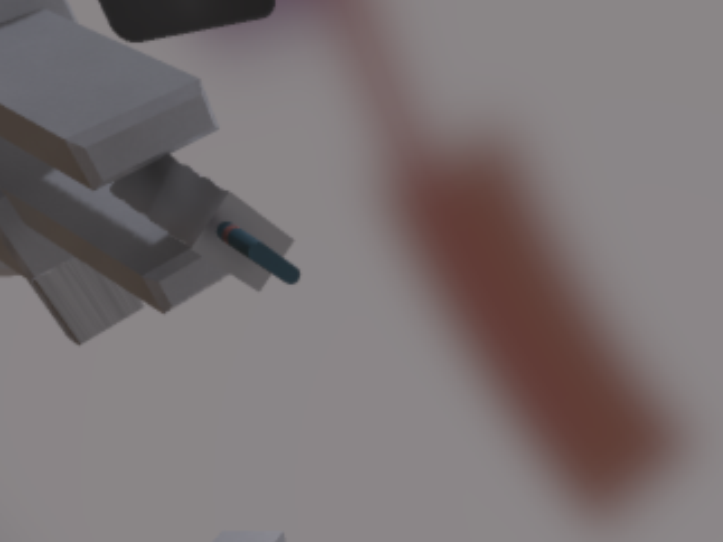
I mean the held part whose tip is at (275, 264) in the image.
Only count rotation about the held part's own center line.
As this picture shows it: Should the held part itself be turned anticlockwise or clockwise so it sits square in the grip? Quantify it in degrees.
clockwise, 29.9°
